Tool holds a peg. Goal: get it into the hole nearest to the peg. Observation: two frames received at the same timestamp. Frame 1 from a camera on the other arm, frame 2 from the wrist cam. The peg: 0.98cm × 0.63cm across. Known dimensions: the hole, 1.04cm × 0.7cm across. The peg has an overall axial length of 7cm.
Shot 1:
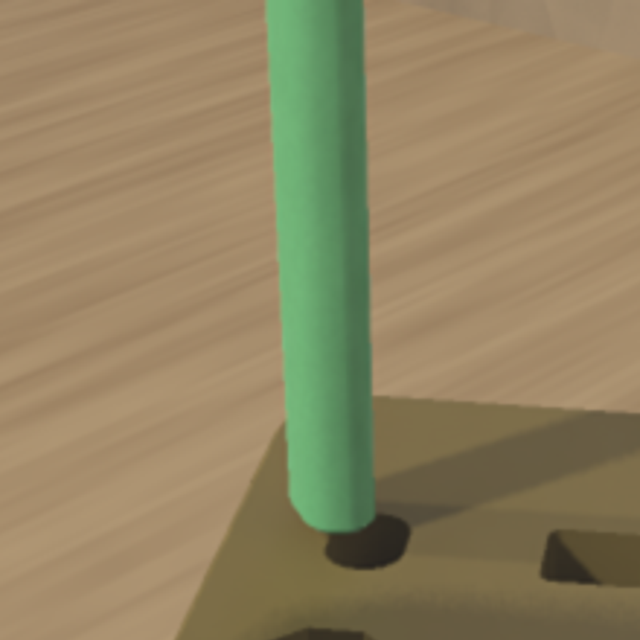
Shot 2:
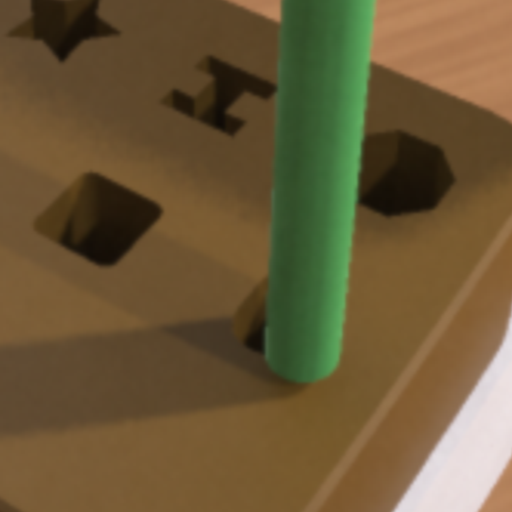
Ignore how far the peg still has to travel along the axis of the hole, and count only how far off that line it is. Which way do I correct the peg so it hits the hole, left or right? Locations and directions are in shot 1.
right

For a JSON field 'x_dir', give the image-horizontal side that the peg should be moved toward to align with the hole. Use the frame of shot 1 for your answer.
right

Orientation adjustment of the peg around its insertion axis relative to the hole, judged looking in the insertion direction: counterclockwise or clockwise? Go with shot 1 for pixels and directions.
clockwise

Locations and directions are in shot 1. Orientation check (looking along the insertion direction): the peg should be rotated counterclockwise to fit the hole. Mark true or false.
False

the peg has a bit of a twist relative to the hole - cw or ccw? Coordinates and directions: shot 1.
ccw

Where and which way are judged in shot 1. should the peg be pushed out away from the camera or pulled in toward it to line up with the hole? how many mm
pulled in toward the camera, 3.4 mm
